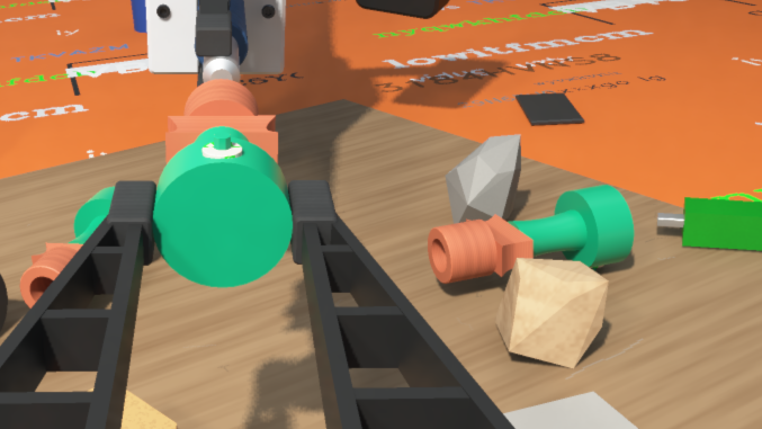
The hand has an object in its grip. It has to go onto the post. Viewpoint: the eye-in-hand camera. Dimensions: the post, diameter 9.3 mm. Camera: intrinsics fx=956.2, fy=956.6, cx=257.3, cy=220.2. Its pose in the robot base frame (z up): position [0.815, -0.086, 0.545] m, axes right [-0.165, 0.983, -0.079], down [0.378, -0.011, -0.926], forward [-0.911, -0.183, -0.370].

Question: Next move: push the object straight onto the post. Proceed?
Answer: Yes. It's lined up and straight, so push it straight on.
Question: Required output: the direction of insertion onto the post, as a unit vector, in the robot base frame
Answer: [-0.98, -0.19, 0.08]
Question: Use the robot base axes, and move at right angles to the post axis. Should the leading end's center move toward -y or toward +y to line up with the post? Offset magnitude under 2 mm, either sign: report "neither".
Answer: neither
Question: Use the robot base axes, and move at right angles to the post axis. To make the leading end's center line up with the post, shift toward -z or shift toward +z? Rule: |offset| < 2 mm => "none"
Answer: none
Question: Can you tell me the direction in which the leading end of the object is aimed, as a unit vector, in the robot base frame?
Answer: [-0.98, -0.20, 0.08]
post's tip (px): [221, 79]
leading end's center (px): [221, 114]
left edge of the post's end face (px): [210, 79]
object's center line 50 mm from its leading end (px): [222, 212]
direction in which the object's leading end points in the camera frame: [-0.04, -0.44, 0.90]
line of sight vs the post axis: 18°
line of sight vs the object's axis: 20°
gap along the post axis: 26 mm
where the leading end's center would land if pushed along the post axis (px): [221, 78]
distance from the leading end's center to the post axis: 0 mm
